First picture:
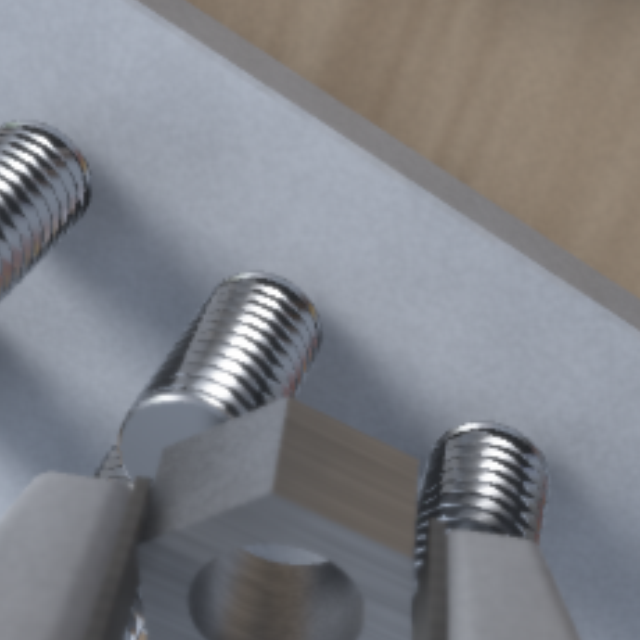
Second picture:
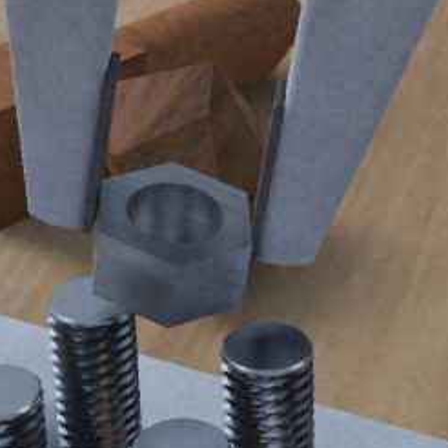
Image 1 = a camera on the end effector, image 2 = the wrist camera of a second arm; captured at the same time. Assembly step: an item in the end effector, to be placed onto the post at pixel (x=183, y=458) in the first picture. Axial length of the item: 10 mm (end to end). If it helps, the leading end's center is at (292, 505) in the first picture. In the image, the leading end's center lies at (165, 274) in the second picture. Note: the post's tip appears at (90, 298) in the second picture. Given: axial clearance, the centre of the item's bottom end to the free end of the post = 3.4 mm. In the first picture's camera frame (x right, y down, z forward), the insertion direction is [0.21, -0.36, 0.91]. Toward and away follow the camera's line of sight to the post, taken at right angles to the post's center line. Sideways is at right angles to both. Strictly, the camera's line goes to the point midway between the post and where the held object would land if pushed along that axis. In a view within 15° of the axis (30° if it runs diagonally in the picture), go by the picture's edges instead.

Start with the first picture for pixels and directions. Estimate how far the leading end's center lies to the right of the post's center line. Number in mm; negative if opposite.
9.3
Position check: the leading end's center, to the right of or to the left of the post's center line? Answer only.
Right
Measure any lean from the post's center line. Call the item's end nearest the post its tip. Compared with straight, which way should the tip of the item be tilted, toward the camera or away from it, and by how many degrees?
Away from the camera, 4°
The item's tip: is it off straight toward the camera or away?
Toward, by 4°.
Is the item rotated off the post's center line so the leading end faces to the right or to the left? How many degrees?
11° left
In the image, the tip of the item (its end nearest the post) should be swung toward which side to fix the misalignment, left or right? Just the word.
right
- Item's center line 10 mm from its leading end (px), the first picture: (276, 607)
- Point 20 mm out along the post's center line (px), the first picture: (84, 625)
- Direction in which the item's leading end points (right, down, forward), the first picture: [0.06, -0.49, 0.87]
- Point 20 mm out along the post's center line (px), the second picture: (81, 164)
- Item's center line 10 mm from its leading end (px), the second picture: (175, 213)
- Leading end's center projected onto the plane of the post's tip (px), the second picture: (166, 296)
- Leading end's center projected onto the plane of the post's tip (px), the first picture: (304, 480)
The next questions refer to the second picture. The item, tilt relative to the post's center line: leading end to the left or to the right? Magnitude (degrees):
9° left
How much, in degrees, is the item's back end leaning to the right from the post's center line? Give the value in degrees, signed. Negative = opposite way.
9
